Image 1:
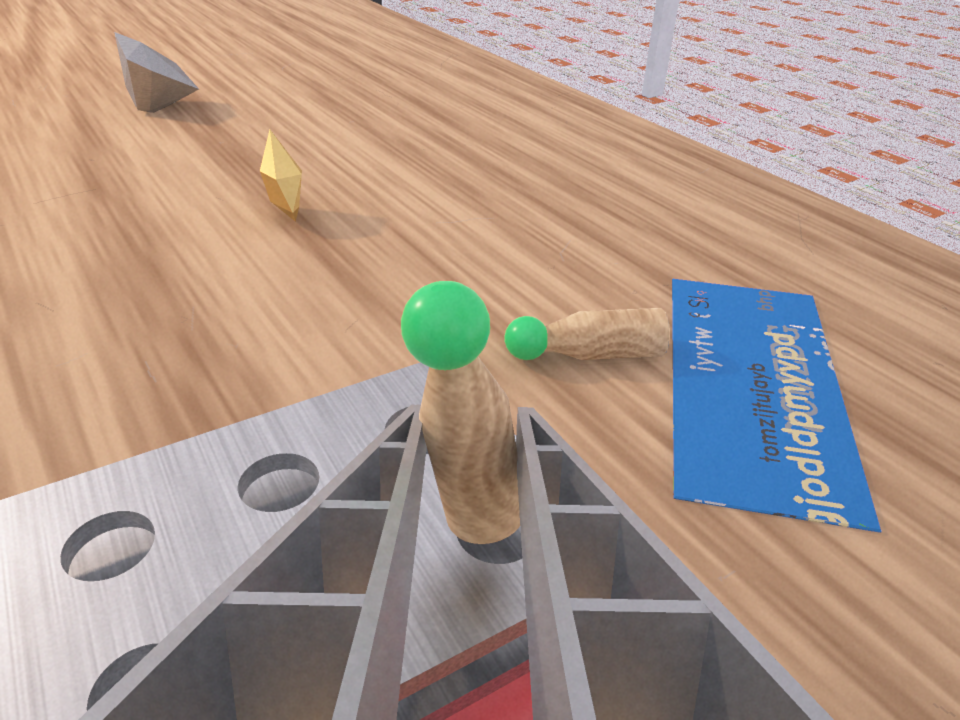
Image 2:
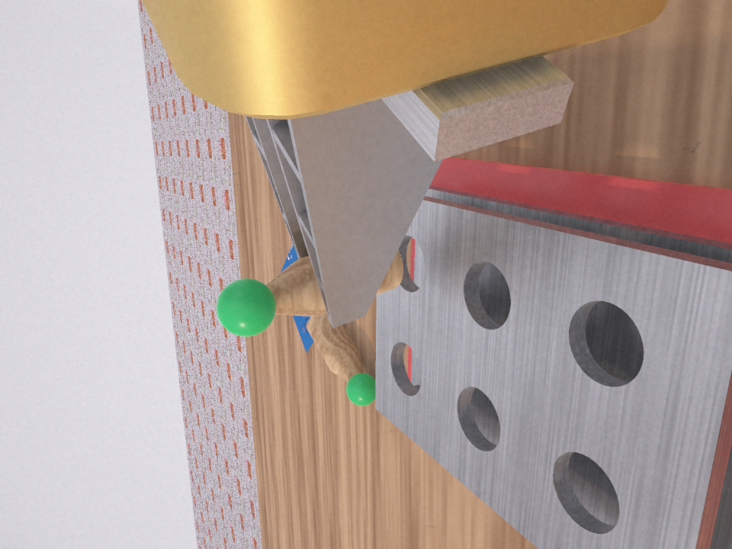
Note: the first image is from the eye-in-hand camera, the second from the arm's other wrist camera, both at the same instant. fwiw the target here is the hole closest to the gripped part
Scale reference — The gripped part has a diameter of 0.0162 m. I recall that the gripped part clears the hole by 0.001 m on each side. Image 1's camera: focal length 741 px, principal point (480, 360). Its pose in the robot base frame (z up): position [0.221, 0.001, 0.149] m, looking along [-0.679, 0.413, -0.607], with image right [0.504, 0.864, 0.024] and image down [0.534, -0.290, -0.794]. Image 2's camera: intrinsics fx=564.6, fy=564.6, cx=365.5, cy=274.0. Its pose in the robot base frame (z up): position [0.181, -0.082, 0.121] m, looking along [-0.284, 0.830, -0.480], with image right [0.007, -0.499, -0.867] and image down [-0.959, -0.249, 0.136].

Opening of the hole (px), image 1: (497, 529)
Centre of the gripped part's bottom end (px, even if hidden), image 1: (486, 512)
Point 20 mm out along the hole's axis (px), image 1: (501, 463)
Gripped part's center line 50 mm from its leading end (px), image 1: (440, 303)
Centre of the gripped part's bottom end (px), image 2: (386, 262)
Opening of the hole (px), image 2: (408, 263)
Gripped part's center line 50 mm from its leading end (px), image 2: (230, 312)
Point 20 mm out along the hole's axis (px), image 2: (352, 272)
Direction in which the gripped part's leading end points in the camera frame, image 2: [0.78, -0.26, 0.57]
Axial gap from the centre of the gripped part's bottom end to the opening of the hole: 11.4 mm
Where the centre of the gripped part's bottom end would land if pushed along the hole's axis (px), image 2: (417, 257)
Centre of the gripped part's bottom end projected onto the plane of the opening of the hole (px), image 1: (485, 549)
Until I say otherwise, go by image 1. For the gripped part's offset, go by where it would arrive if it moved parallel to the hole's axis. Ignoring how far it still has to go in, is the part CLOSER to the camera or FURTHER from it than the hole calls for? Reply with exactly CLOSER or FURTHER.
CLOSER
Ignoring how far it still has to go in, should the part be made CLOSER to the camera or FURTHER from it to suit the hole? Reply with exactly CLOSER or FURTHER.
FURTHER
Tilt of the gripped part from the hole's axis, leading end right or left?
Right
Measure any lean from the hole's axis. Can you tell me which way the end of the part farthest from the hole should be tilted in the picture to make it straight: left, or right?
Right
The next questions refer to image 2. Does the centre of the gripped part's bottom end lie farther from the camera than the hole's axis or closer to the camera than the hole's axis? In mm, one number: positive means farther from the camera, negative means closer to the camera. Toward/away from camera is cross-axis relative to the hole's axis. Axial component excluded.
-5.8
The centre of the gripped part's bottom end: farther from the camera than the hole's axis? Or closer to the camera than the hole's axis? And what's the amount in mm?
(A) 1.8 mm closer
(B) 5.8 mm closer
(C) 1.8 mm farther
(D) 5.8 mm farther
B
